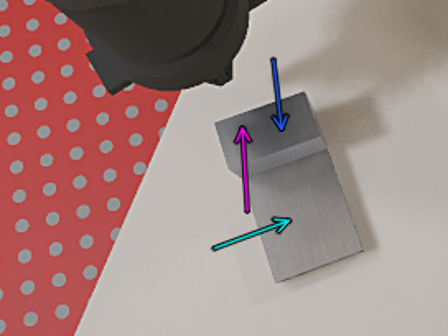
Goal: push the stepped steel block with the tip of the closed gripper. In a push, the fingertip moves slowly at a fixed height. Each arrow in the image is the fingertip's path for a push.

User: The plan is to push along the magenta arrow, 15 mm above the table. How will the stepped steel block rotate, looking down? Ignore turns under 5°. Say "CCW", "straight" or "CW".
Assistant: CW
